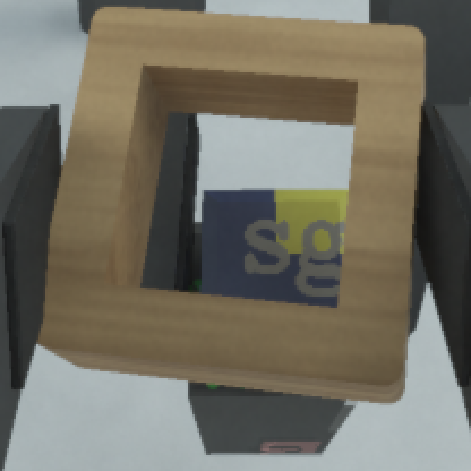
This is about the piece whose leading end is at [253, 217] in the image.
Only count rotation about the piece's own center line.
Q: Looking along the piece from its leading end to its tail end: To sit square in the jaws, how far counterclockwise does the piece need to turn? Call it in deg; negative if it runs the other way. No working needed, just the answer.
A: -7.6
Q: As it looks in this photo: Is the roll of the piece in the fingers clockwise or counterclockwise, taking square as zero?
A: clockwise
